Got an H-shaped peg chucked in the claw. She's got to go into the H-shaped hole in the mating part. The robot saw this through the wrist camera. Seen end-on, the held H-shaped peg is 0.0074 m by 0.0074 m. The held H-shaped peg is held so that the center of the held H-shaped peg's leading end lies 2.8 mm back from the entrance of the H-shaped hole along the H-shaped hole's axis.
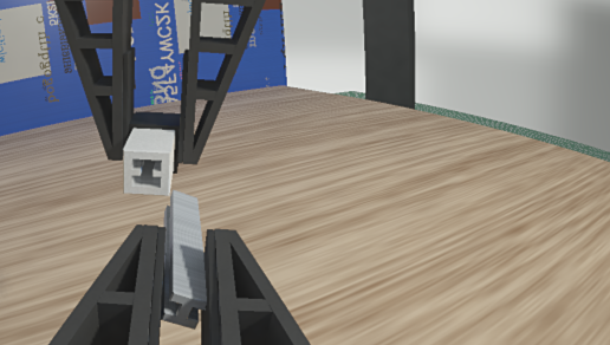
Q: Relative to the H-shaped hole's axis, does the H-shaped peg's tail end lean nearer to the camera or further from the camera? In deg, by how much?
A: Further, 0.1°
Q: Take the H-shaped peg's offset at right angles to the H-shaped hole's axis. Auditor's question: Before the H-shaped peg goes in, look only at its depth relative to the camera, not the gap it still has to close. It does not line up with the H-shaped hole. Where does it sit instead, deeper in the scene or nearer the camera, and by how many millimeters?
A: Deeper in the scene, 7 mm
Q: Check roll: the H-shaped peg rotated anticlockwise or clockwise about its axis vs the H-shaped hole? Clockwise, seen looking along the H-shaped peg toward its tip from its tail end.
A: Clockwise
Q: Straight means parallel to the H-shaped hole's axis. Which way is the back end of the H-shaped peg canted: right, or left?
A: It's canted right.
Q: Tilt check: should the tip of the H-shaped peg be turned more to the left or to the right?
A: right
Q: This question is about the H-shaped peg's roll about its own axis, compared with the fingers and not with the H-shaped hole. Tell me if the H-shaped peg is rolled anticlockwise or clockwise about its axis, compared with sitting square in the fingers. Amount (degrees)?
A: Clockwise, 17.1°
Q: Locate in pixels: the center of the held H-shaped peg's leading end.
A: (180, 204)
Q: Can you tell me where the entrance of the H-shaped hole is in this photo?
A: (146, 173)
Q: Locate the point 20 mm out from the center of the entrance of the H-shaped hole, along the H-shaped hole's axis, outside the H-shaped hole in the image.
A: (138, 200)
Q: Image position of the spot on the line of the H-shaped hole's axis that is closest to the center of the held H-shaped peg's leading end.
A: (145, 176)
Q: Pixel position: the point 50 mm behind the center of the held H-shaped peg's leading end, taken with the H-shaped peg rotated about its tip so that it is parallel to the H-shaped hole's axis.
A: (172, 305)
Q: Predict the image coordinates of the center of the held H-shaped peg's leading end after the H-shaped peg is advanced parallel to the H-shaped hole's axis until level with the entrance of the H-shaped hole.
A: (181, 200)
